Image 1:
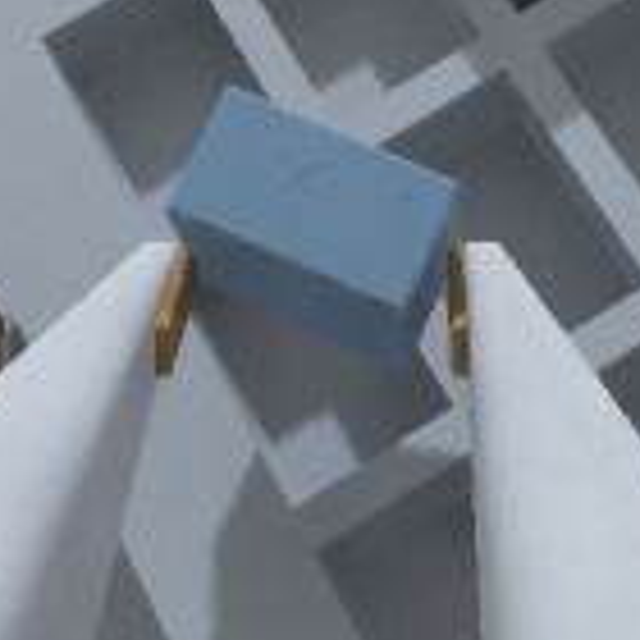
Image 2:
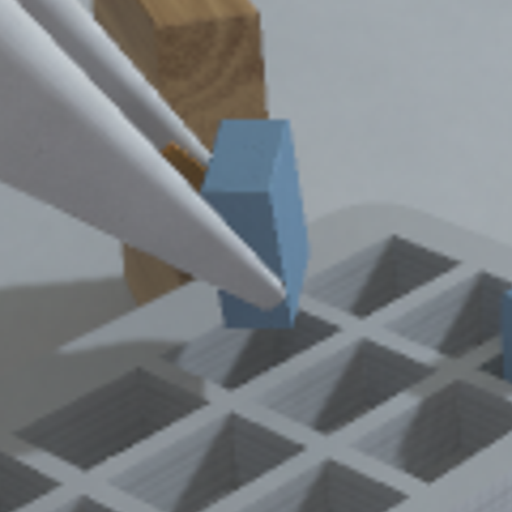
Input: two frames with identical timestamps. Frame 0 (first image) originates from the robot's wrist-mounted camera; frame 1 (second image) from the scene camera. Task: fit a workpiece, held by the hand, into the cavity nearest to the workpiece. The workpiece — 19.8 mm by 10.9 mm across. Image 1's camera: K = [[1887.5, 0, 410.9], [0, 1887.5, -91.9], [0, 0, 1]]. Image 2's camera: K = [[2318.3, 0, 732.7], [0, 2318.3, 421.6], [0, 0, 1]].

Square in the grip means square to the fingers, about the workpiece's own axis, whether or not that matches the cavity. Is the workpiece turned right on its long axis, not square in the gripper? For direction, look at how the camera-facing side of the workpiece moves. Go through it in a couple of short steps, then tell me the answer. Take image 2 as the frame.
Across its leading end, its midline runs from (237, 291) to (299, 291)
Square in the fingers, that would run from (238, 299) to (298, 283)
So it's rolled about 24° left
Answer: No
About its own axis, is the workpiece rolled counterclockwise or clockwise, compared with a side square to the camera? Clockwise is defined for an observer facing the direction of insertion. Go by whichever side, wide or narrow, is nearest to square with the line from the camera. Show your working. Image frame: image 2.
Across its leading end, its midline runs from (237, 291) to (299, 291)
Square to the camera, that would run from (237, 296) to (299, 286)
So it's rolled about 15° clockwise
Answer: Clockwise
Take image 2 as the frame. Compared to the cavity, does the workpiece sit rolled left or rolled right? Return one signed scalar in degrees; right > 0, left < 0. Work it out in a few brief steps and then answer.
Across its leading end, its midline runs from (237, 291) to (299, 291)
Matched to the cavity, that would run from (246, 279) to (290, 303)
So it's rolled about 36° right
Answer: +36
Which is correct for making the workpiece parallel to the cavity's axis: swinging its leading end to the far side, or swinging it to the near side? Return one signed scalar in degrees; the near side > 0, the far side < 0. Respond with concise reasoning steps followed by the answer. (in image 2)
Leading end at (268, 291)
20 mm back along its center line: (251, 193)
If it were straight, that would be at (259, 181)
The difference has a component of 9.7 px to the near side
At about 2.82 px/mm, that's 9.7 / 2.82 = 3.4 mm
Its rear end leans asin(3.4 / 20) = 10° that way, so its leading end points to the far side
Answer: +10
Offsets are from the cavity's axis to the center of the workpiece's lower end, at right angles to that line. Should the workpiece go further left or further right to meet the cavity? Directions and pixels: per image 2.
left
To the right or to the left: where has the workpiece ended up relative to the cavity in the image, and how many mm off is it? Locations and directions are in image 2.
To the right, 3.3 mm
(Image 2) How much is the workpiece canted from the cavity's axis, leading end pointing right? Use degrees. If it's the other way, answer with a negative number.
+4
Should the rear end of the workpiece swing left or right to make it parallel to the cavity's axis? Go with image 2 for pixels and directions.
Right
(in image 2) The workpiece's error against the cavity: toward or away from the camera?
Toward
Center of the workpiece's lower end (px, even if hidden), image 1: (328, 272)
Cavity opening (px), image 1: (305, 338)
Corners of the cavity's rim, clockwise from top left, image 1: (165, 273), (319, 180), (454, 406), (291, 509)
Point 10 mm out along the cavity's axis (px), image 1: (283, 307)
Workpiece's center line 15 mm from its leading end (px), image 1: (321, 234)
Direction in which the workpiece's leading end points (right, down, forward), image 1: [0.00, 0.39, 0.92]
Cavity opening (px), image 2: (252, 342)
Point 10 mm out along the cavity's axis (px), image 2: (247, 290)
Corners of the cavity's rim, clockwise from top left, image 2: (157, 356), (272, 297), (344, 328), (231, 391)
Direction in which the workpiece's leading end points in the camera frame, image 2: [0.00, 0.73, 0.68]
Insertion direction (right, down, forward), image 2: [-0.03, 0.84, 0.53]
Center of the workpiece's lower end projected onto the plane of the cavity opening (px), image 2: (273, 352)
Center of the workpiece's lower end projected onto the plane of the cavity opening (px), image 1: (352, 310)
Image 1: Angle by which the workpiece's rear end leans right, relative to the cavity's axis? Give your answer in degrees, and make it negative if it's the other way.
+9
